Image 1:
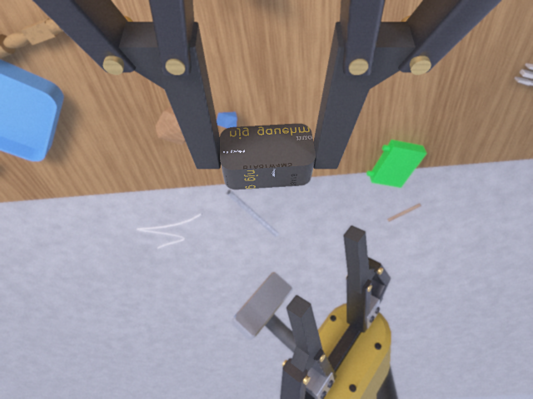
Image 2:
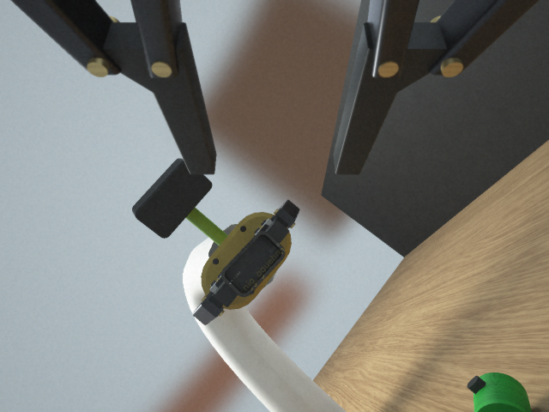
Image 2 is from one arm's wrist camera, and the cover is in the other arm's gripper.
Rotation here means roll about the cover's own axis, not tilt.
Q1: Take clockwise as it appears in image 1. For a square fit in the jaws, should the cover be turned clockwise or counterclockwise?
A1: Clockwise

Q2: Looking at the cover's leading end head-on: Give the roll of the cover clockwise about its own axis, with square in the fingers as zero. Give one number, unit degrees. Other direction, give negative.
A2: 4.1

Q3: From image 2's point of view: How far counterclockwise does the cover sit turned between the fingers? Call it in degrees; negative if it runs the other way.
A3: -4.1
